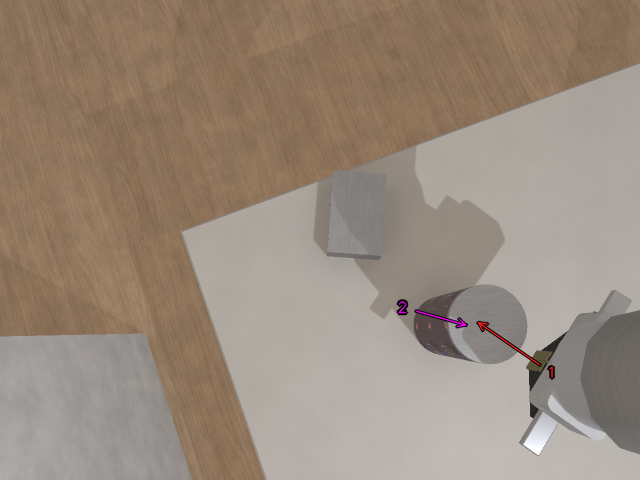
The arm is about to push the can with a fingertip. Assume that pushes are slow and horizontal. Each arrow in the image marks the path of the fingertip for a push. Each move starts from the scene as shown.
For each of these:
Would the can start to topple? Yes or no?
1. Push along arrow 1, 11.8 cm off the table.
Yes
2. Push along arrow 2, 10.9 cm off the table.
Yes
